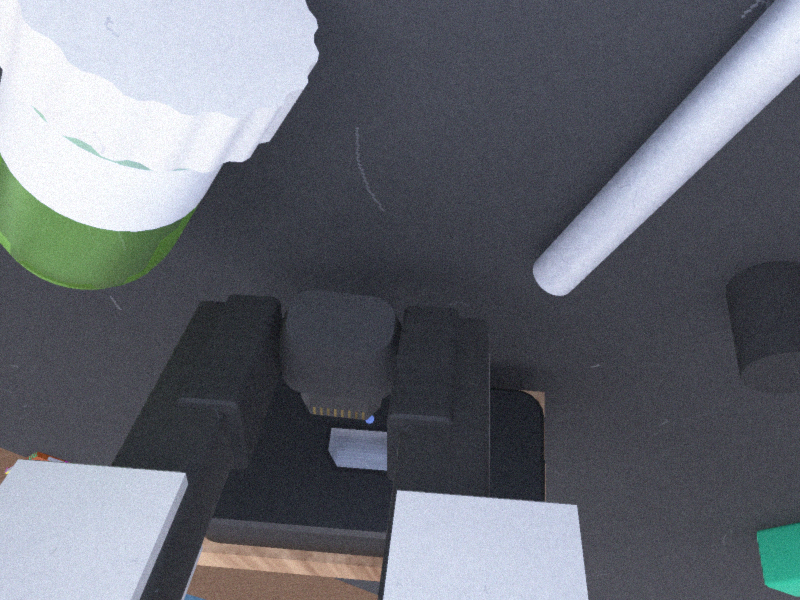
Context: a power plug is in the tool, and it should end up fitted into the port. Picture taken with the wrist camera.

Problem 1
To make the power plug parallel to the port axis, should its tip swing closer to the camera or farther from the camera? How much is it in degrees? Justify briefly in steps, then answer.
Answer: Tip at [341, 398]
30 mm back along its center line: [341, 324]
If it were straight, that would be at [326, 323]
The difference has a component of 3.6 px closer to the camera
At about 4.85 px/mm, that's 3.6 / 4.85 = 0.7 mm
Its back end leans asin(0.7 / 30) = 1° that way, so its tip points farther from the camera
So: Closer, 1 degree

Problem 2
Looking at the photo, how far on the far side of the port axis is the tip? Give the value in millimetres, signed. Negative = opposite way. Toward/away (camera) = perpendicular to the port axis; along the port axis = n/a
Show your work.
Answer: Tip at [341, 398], port at [365, 449]
Gap along the axis ≈ 19.5 mm
Pushed straight in, it lands at [349, 435]
Its miss has a component of 17.0 px farther from the camera
Scale that way ≈ 4.08 px/mm
Offset = 17.0 / 4.08 = 4.2 mm
So: +4.2

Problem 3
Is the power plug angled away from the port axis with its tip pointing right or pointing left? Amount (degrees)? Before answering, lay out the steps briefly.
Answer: Tip at [341, 398]
30 mm back along its center line: [341, 324]
If it were straight, that would be at [326, 323]
The difference has a component of 14.5 px right
At about 5.75 px/mm, that's 14.5 / 5.75 = 2.5 mm
Its back end leans asin(2.5 / 30) = 5° that way, so its tip points left
So: Left, 5 degrees
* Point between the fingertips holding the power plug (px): [343, 332]
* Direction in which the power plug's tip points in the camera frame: [-0.07, 0.54, 0.84]
